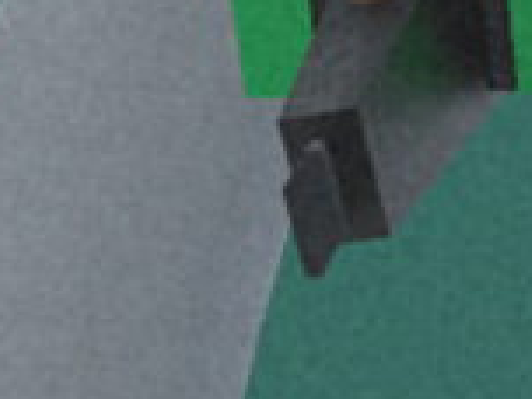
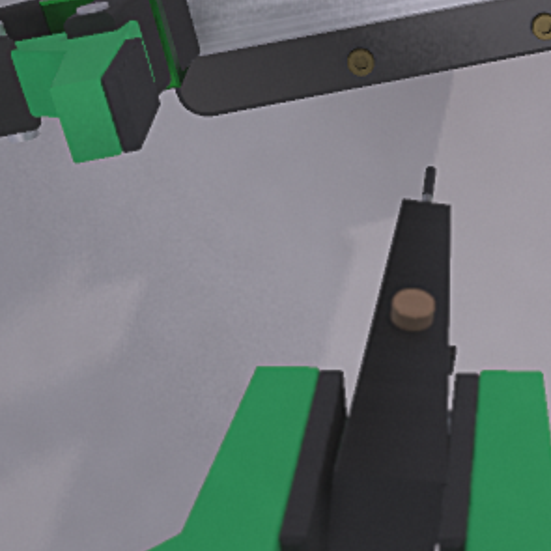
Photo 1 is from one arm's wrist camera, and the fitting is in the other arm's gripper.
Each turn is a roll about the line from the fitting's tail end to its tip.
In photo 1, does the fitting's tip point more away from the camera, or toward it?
Toward

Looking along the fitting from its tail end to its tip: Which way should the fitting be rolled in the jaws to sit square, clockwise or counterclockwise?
Counterclockwise

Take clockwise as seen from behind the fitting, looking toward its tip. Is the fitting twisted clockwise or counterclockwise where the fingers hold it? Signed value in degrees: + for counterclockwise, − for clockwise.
-8.5
